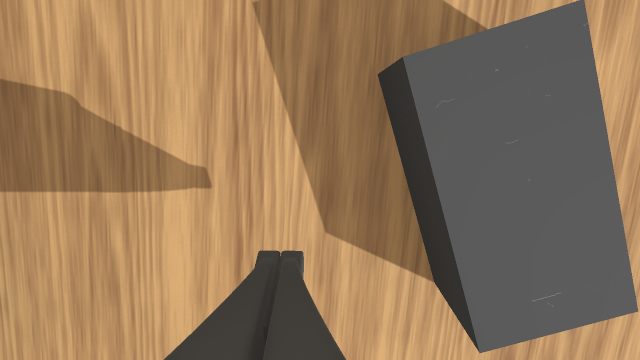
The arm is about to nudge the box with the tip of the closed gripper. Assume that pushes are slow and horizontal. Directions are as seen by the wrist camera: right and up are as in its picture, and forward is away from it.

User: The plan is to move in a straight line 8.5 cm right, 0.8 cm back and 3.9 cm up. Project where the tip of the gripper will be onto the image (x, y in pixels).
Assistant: (567, 133)

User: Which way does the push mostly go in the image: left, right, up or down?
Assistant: right

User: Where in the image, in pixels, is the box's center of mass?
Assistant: (490, 176)

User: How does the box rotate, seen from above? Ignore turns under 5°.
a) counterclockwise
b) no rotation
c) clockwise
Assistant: c

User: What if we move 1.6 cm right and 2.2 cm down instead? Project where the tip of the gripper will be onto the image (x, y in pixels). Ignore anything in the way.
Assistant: (331, 330)

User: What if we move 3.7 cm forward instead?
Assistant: (290, 240)
